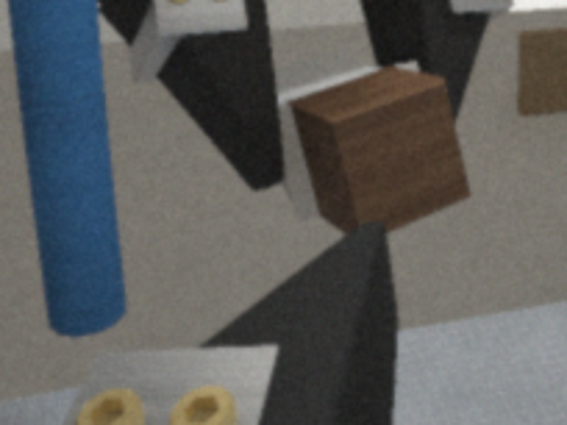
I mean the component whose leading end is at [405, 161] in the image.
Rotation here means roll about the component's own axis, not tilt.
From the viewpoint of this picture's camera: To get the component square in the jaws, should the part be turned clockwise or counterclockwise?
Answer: clockwise
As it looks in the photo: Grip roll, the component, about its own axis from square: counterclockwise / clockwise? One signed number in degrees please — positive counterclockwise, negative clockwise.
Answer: 12
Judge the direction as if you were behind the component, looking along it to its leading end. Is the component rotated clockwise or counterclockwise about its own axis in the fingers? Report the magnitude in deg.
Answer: clockwise, 12°
